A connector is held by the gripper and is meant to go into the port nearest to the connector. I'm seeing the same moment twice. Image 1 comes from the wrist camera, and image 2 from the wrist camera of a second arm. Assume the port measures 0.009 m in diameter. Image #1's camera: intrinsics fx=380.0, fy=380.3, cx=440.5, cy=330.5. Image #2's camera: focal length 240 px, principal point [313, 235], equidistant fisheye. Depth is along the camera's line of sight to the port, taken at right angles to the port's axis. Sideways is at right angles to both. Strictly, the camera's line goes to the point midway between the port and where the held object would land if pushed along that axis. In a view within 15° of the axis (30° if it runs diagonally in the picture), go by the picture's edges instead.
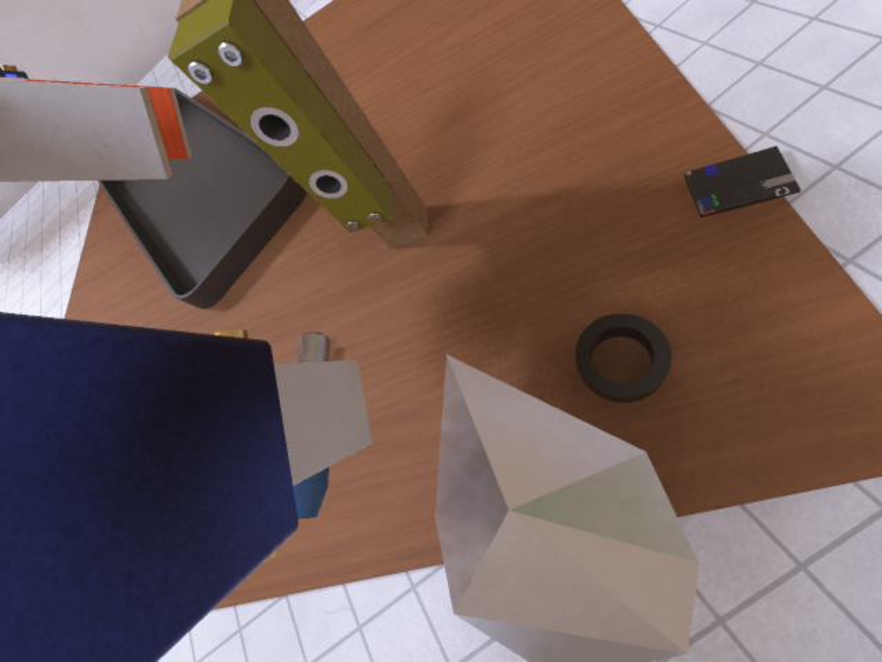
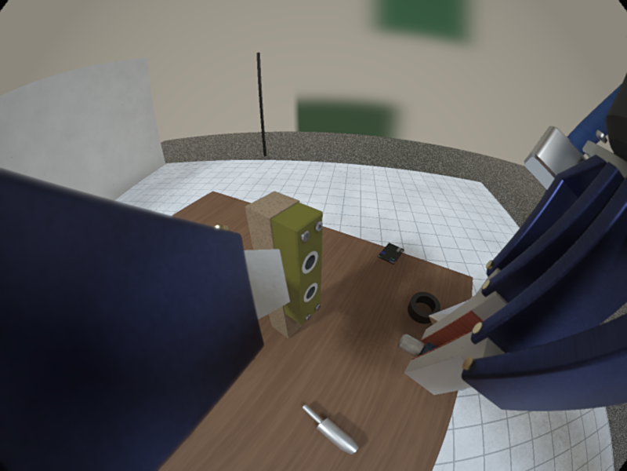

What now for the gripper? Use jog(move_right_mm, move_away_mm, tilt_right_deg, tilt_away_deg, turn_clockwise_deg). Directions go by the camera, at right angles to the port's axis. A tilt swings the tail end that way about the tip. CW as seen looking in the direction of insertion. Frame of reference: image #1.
jog(1.7, 2.3, 1, -1, 0)
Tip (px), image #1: [315, 335]
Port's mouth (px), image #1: [328, 184]
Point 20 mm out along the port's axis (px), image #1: [326, 229]
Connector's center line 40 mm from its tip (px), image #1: [302, 481]
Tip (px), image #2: [400, 339]
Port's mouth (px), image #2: [310, 292]
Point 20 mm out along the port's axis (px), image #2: [337, 308]
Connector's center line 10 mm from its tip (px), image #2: [415, 348]
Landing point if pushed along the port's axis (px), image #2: [310, 289]
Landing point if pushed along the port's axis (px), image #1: [324, 179]
